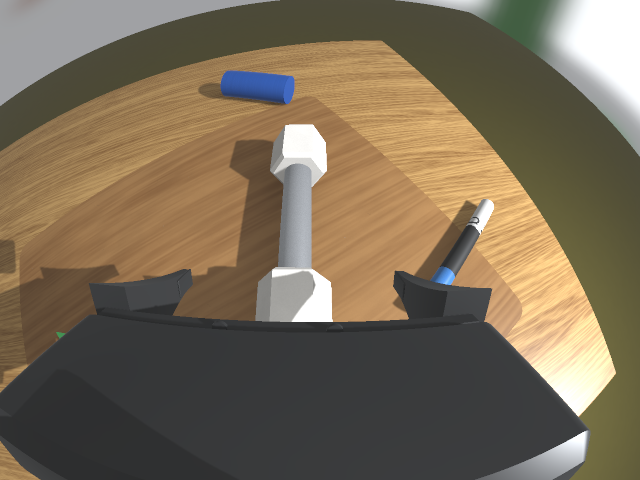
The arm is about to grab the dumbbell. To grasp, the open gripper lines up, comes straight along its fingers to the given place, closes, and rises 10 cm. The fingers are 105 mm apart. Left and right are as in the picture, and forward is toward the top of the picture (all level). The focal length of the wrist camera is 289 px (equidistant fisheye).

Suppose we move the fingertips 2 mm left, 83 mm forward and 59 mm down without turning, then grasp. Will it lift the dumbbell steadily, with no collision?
Yes

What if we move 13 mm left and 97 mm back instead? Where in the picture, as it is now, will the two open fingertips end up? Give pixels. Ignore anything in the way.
[150, 458] and [377, 475]

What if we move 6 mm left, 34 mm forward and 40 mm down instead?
[212, 253] and [364, 254]

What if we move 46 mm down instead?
[216, 303] and [375, 305]

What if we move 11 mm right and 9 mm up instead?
[205, 270] and [418, 271]

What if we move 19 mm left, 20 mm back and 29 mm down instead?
[176, 323] and [351, 329]

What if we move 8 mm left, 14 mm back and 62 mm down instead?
[210, 328] and [360, 331]

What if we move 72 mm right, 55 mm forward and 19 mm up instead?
[329, 171] and [494, 182]
